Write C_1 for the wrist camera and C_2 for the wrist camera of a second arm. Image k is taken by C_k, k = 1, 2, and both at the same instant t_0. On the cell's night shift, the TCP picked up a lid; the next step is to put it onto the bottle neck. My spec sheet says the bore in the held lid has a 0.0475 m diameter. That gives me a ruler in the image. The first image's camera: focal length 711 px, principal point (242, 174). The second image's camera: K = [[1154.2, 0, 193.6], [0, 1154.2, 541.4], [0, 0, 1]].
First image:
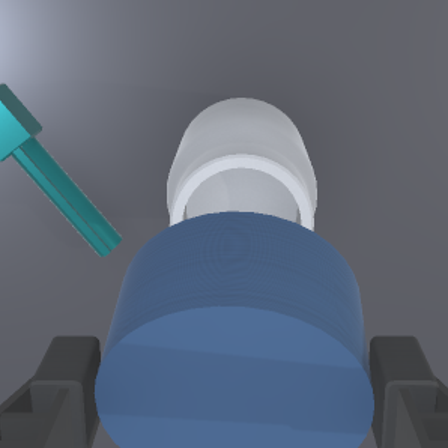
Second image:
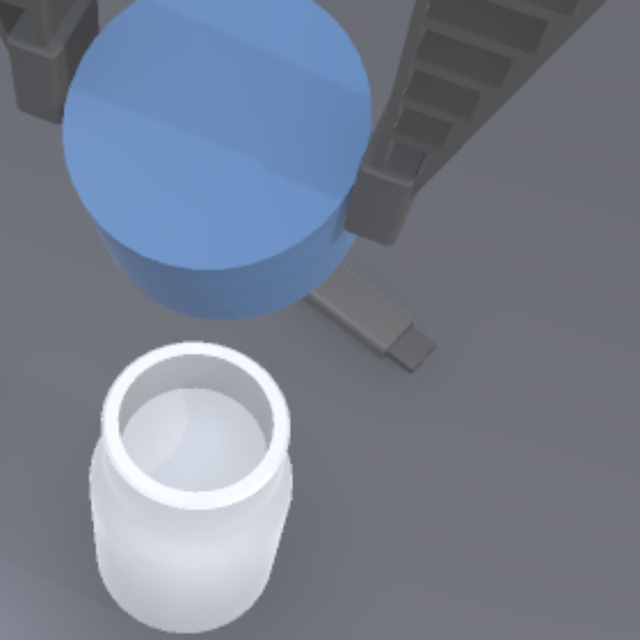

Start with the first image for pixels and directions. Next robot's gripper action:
Swing the lid's back end 3° right and 18° closer to the camera, pivoting on its leading end. Shift the lid 8.7 mm farther from the camera. Then push it straight on.
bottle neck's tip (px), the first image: (241, 225)
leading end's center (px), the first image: (240, 306)
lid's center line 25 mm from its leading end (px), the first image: (233, 401)
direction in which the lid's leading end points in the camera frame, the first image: [0.05, -0.55, 0.84]
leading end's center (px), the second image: (229, 188)
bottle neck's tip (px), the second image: (196, 421)
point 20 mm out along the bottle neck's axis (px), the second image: (199, 379)
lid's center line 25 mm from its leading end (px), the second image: (215, 124)
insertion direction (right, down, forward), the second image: [-0.04, 0.38, 0.92]
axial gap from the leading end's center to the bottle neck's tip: 76.7 mm
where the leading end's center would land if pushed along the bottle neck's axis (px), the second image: (208, 392)
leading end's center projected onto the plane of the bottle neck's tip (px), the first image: (240, 199)

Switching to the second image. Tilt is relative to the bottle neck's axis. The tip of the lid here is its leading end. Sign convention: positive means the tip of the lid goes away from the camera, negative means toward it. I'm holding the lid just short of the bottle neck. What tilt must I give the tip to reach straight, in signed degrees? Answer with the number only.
-16
